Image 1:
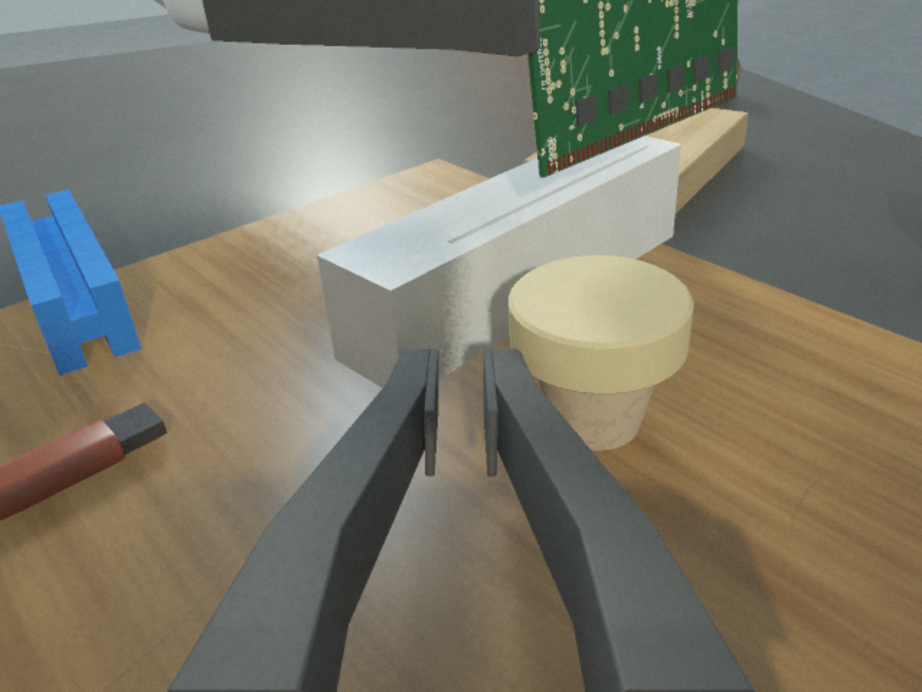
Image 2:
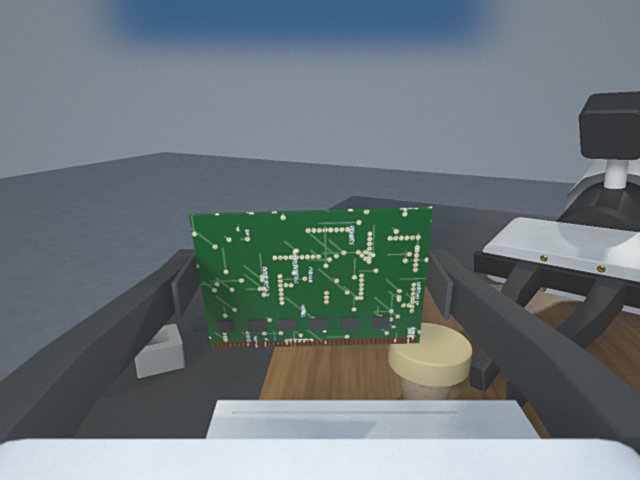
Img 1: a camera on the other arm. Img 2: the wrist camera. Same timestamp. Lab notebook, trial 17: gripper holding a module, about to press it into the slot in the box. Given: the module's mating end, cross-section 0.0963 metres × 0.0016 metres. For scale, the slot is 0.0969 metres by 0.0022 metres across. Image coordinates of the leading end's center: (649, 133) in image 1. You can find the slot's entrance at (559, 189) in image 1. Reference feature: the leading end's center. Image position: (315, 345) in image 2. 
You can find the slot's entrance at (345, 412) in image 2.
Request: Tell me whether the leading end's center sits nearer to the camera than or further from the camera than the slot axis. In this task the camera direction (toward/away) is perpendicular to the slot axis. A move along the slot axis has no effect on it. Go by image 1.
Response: nearer

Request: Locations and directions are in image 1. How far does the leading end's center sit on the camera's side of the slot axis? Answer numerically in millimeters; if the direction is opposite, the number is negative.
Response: 3

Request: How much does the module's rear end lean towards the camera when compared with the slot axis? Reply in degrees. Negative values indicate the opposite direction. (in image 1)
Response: -6.2

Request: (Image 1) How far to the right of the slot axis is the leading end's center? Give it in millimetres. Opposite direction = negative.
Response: 26

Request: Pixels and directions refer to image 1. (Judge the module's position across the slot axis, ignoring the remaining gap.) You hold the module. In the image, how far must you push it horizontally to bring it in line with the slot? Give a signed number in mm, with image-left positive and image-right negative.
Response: +26 mm

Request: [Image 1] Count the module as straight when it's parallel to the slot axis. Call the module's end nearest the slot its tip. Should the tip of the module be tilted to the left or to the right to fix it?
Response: The tip should be tilted to the left.

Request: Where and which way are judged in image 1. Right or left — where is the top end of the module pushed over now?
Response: It is pushed over to the left.

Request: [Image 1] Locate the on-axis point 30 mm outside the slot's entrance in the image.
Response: (560, 92)

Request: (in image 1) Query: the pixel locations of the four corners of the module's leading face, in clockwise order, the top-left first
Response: (545, 175), (728, 99), (732, 99), (550, 175)

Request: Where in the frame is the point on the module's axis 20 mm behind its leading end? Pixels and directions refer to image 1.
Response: (647, 61)

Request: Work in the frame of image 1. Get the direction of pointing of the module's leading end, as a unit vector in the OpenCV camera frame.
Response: [0.14, 0.89, 0.44]

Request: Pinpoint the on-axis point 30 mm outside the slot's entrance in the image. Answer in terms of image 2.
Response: (346, 352)

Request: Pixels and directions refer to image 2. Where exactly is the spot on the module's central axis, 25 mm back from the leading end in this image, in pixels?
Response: (313, 300)

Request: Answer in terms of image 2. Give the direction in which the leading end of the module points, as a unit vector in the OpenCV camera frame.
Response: [0.03, 0.89, 0.46]

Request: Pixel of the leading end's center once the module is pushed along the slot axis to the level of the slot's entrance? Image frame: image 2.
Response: (315, 379)

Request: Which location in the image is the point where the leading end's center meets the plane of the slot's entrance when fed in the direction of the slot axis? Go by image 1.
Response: (645, 194)
